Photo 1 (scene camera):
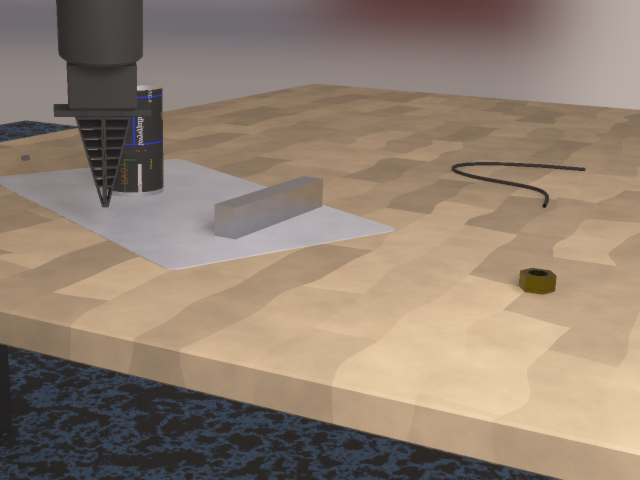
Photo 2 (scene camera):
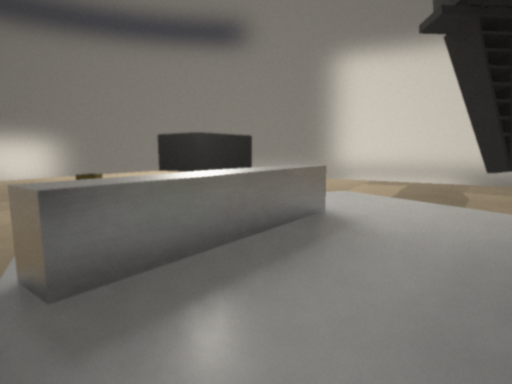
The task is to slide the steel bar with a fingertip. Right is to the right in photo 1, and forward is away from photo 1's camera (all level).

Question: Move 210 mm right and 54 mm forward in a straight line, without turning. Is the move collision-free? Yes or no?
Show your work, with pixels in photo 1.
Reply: Path of the gripper's tip: (105, 204) to (325, 197)
Height above the table: 27 mm to 27 mm
After 116 mm, a finger hits the steel bar at (232, 198).
Answer: No
